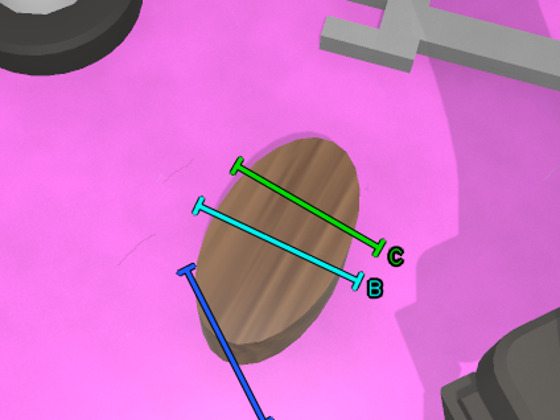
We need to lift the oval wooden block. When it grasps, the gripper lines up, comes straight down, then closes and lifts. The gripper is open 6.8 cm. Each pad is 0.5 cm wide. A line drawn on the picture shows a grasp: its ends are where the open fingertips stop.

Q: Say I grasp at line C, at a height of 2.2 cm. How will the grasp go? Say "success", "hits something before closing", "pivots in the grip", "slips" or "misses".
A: success
